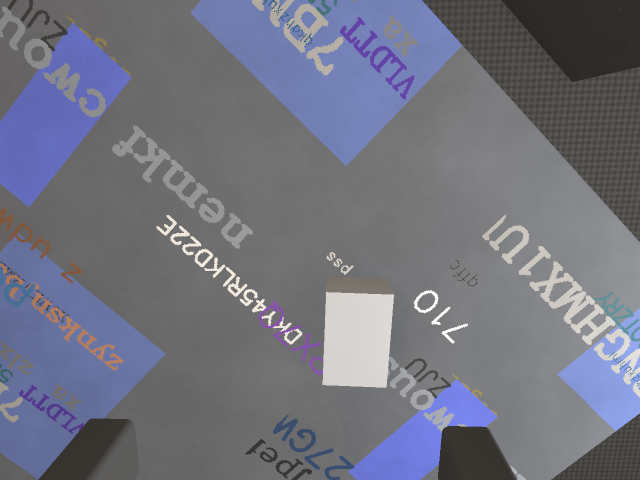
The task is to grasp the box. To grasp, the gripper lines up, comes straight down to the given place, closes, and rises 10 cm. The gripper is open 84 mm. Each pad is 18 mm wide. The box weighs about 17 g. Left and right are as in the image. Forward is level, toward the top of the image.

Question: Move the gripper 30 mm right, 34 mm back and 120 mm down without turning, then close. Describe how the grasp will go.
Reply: The fingers miss it, and close on air.

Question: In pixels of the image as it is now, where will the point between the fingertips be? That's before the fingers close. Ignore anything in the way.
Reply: (361, 349)

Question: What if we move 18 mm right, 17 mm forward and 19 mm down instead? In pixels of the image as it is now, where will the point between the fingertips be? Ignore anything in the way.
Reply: (348, 361)

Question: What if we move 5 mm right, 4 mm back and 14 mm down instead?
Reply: (309, 427)
